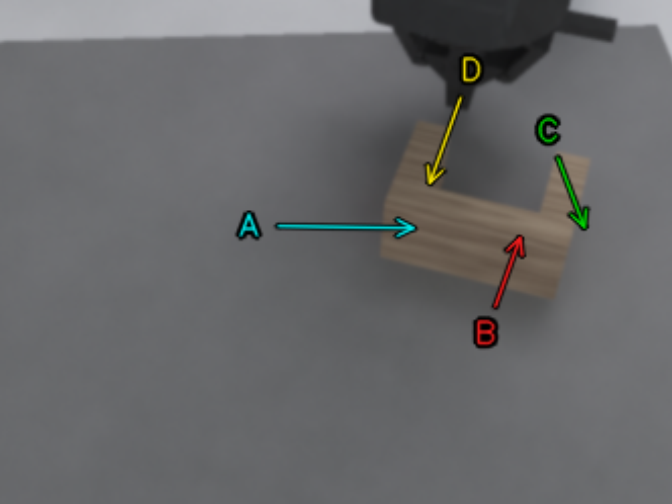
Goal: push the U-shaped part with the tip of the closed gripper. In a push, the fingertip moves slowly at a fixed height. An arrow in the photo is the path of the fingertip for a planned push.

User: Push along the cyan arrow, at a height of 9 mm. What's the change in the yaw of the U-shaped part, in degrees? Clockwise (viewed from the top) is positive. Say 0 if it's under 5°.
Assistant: 0
